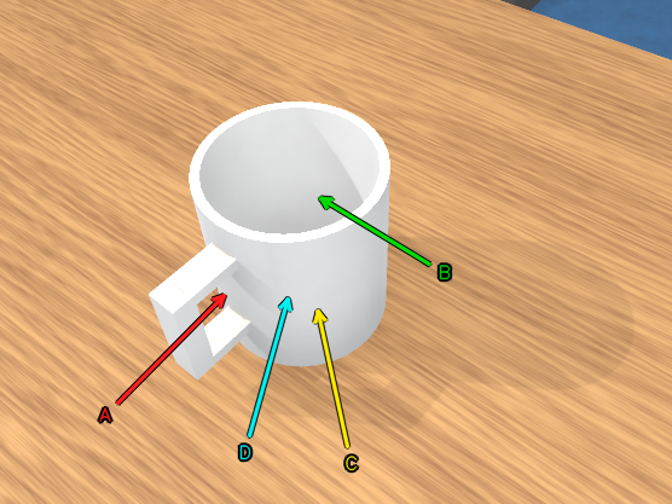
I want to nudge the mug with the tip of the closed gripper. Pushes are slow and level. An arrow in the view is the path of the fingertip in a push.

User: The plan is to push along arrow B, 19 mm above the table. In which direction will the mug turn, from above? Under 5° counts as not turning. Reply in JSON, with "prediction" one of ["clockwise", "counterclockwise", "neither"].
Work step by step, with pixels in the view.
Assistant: The push goes from [429, 264] to [321, 198].
In the view, it goes mostly left.
The center of mass is at [288, 255]. Projected to the push's height, it's at [291, 277].
The push's line passes above the center of mass.
Pushing left, above the center of mass, turns it counterclockwise.
Answer: {"prediction": "counterclockwise"}
